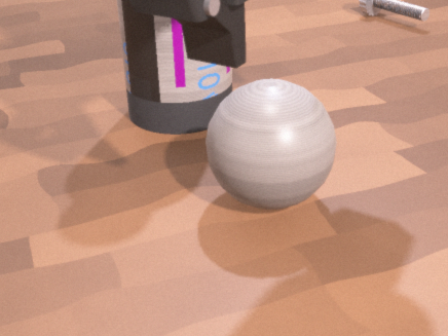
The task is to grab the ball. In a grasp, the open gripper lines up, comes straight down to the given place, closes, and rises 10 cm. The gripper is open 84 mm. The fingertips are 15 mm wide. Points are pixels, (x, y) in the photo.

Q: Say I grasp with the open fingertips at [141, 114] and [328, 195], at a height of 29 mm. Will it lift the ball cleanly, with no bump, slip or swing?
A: No.
